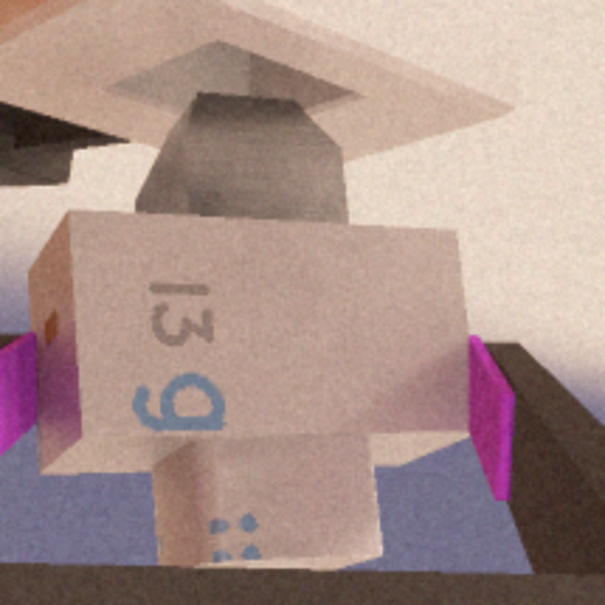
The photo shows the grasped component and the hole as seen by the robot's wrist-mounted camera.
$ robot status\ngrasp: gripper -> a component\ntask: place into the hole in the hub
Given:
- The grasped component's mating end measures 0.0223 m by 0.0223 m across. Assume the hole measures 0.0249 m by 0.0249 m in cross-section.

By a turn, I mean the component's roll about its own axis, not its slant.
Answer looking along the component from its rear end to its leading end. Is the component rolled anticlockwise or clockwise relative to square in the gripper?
clockwise
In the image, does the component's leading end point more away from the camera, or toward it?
away
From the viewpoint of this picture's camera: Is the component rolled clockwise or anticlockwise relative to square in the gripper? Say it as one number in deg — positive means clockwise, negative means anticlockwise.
24.2
